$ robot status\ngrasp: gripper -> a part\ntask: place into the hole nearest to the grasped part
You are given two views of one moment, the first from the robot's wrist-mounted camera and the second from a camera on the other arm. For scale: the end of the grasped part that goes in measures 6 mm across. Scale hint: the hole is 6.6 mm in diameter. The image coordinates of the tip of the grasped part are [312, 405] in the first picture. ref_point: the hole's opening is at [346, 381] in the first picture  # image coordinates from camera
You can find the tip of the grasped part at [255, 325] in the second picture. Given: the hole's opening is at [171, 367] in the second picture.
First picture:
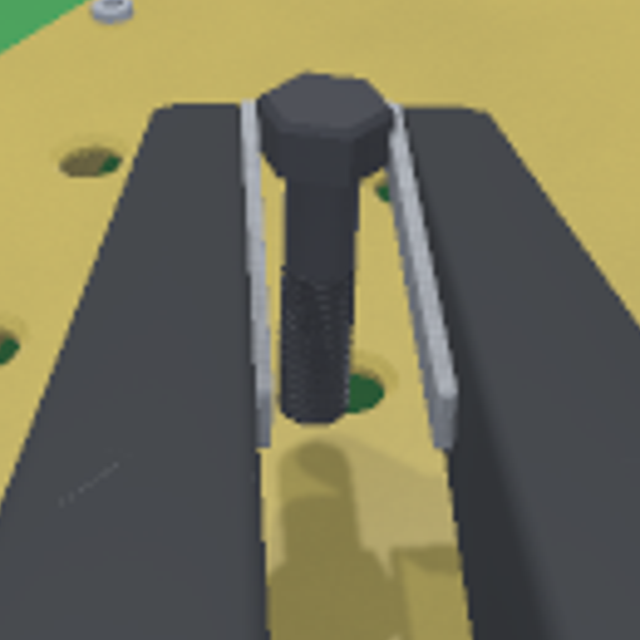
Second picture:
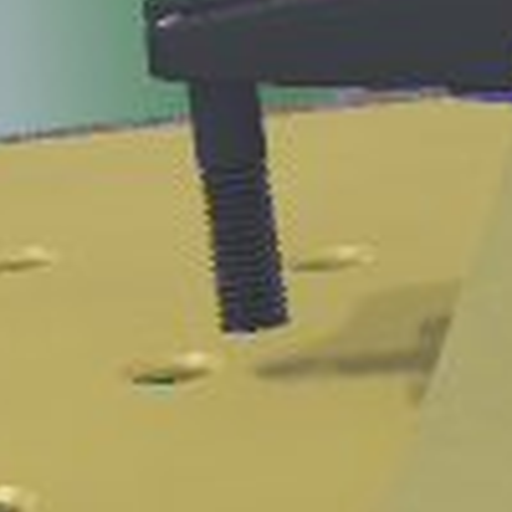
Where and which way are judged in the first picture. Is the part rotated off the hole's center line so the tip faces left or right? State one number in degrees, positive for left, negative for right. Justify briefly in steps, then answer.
Tip at [312, 405]
20 mm back along its center line: [322, 193]
If it were straight, that would be at [301, 198]
The difference has a component of 21.4 px right
At about 13.05 px/mm, that's 21.4 / 13.05 = 1.6 mm
Its top leans asin(1.6 / 20) = 5° that way, so its tip points left
Final answer: 5
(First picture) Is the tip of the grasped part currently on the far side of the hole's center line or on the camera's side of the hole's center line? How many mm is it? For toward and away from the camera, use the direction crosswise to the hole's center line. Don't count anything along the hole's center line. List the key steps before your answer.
The first picture: tip at [312, 405], hole at [346, 381]
The second picture: tip at [255, 325], hole at [171, 367]
Let g be the gap along the axis, d the offset away from the first picture's camera, and s the offset to the right in the first picture
s ≈ -2.9 mm
In the first picture it looks -1.9 mm out along the axis: 0.78 g + 0.62 d + 0.01 s = -1.9
In the second picture it looks 7.1 mm across the axis (right is positive): -0.97 d + 0.24 s = 7.1
Solving: g = 4.0 mm, d = -8.0 mm
Final answer: 8.0 mm to the camera's side
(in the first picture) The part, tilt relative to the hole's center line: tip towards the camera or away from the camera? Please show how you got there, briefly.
If it were straight, the part would be seen about 51° from end-on
It's seen about 53° from end-on
Its top leans 53 - 51 = 2° away from the camera, so its tip points towards the camera
Final answer: towards
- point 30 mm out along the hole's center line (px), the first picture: [332, 77]
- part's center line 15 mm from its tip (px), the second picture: [230, 147]
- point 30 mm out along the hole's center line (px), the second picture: [126, 17]
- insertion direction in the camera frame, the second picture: [0.07, 0.97, 0.24]
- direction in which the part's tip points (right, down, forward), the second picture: [0.10, 0.98, 0.16]
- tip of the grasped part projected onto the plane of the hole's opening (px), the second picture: [260, 371]
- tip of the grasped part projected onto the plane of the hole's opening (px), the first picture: [315, 444]
